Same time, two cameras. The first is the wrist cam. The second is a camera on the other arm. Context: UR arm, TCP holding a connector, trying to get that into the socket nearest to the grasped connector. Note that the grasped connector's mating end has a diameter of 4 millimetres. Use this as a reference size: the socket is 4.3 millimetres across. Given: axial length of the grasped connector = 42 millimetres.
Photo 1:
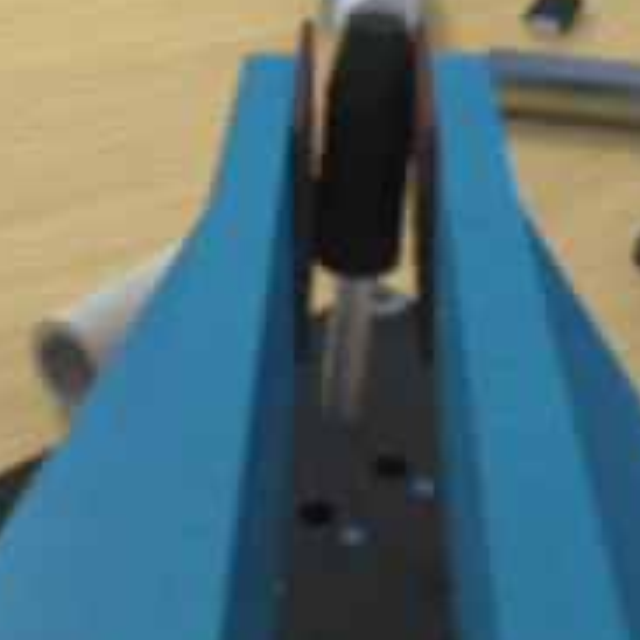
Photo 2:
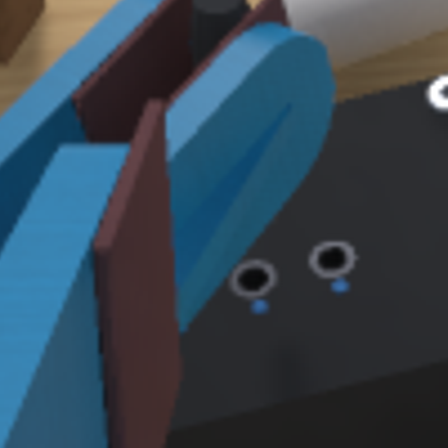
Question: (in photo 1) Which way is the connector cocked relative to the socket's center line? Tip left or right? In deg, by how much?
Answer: 3 deg left

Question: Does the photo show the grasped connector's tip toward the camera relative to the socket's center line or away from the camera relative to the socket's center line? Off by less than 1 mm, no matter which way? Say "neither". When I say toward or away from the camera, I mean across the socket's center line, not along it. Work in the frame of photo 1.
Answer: Away

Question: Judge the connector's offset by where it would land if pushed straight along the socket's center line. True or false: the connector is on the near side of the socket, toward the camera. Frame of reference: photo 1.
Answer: False

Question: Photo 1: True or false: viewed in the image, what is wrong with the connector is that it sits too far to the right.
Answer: True

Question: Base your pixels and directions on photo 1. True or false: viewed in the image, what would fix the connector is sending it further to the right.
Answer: False

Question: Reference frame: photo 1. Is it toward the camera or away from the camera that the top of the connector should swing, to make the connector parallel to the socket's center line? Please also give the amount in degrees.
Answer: 0 deg
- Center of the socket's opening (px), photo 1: (317, 515)
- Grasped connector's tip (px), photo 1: (341, 410)
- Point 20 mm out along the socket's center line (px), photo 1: (322, 351)
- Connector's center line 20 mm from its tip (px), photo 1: (357, 238)
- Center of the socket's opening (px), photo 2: (253, 279)
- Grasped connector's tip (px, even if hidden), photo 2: (263, 220)
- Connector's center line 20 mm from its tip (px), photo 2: (243, 122)
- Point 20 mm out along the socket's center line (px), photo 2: (227, 185)
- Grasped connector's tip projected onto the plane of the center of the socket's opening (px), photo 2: (276, 271)
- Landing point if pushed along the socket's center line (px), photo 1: (337, 499)

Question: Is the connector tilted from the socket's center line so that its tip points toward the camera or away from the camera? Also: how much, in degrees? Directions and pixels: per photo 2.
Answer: 2 deg away
